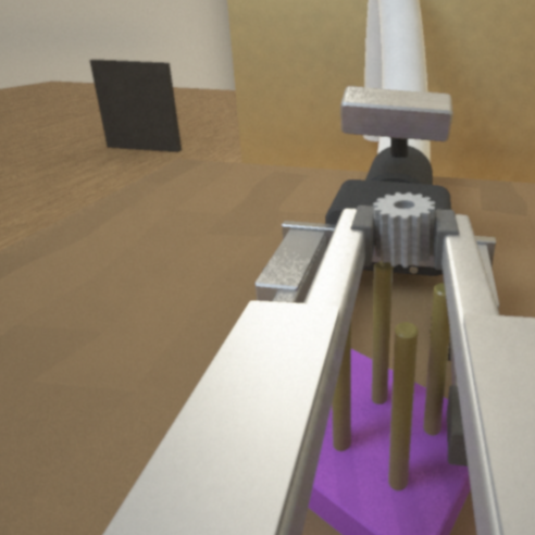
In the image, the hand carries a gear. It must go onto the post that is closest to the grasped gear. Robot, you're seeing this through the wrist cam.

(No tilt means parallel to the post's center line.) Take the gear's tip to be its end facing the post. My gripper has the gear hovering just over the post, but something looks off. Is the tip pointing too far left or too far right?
Too far right.
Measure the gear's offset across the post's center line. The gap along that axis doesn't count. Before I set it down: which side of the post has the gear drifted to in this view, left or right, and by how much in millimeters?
Right, 7.7 millimeters
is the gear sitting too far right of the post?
yes
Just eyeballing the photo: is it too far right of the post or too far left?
It's too far right.
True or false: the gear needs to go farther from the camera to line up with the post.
False
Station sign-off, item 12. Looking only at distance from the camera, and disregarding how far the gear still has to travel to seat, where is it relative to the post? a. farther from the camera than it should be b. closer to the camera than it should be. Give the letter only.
a
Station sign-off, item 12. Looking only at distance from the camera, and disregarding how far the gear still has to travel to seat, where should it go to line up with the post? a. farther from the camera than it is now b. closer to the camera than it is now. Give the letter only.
b
